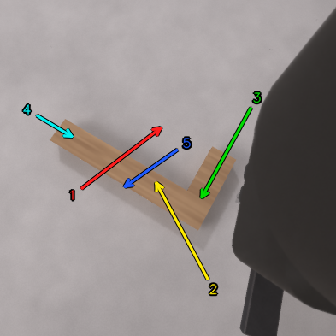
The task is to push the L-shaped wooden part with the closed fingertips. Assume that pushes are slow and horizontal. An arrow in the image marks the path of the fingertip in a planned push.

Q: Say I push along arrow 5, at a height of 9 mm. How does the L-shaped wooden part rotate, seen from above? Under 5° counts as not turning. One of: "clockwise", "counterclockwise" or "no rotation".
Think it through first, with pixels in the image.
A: The push goes from (176, 150) to (125, 186).
In the image, it goes mostly left.
The center of mass is at (147, 173).
The push's line passes through the center of mass.
Pushing left, through the center of mass, slides it with almost no turn.
Answer: no rotation
